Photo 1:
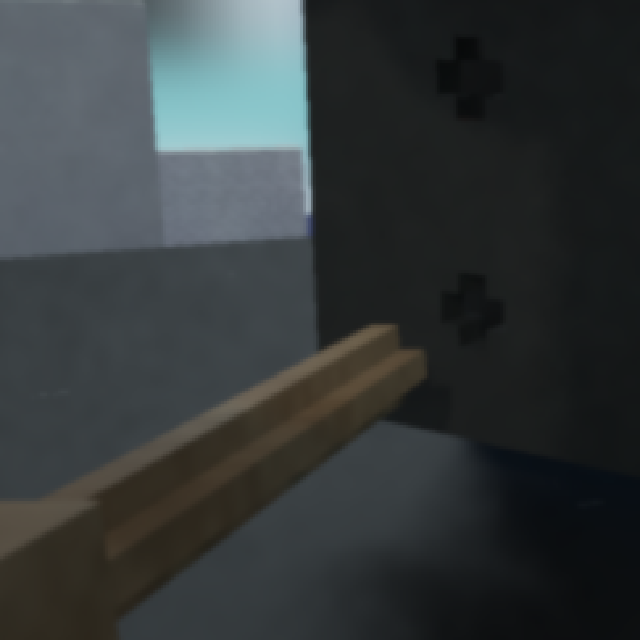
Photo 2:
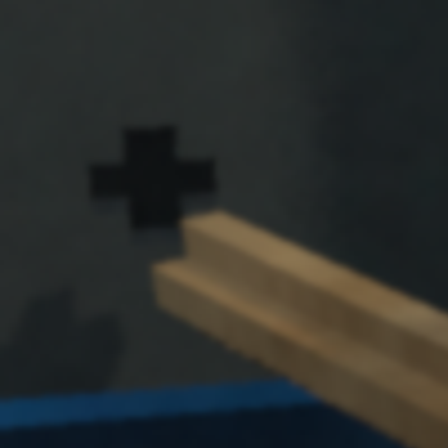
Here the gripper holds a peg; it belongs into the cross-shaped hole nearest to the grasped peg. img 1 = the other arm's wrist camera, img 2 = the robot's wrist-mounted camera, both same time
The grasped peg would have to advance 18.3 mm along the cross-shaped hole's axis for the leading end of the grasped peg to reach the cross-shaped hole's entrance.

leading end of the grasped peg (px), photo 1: (388, 363)
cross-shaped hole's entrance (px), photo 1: (472, 311)
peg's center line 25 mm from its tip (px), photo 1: (279, 433)
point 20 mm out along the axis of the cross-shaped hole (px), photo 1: (353, 349)
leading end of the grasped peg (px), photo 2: (208, 271)
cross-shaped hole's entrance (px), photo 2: (153, 186)
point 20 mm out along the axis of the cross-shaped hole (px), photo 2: (160, 261)
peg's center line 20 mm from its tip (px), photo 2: (335, 334)
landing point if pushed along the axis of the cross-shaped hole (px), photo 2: (198, 201)
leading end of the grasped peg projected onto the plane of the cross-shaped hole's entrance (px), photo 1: (494, 327)
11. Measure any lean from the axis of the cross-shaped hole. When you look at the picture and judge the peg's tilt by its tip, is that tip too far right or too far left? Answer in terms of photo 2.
The tip is too far left.
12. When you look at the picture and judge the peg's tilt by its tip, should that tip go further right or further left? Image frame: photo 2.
The tip should go further right.
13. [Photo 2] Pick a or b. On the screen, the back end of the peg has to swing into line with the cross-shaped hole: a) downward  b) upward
a
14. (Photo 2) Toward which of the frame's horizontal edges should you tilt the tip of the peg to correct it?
Toward the top edge
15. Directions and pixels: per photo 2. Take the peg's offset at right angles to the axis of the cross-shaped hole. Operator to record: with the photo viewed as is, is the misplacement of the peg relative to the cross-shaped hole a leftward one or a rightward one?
Rightward
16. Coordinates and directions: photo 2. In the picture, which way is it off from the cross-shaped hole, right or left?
right
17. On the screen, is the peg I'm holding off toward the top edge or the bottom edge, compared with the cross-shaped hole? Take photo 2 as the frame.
bottom
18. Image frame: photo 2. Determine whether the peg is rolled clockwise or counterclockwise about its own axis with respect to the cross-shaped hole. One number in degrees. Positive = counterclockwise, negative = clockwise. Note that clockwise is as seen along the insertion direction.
5
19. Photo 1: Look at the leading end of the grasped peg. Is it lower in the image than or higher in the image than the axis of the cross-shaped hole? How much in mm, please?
lower, 2 mm
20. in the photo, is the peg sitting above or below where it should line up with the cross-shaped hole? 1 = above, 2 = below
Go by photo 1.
2
